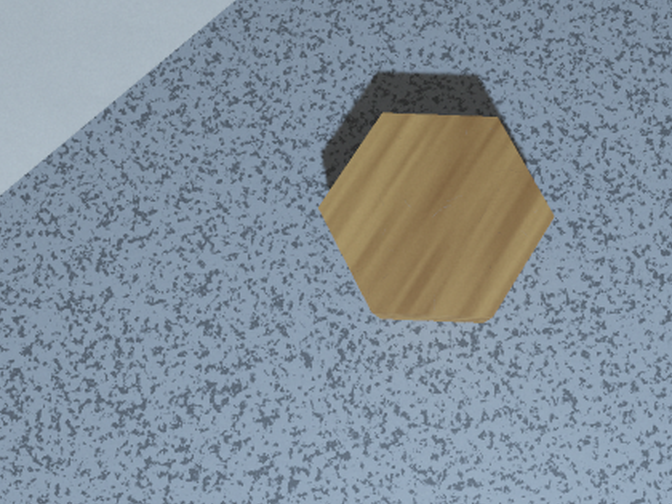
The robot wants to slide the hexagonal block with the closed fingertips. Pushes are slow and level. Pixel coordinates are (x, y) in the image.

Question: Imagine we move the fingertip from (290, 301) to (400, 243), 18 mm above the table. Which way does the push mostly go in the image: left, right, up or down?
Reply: right

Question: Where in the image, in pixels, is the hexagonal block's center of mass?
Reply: (435, 223)

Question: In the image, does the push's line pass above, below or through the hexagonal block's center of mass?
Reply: Through it

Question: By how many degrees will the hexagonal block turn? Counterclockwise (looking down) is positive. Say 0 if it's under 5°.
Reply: 0
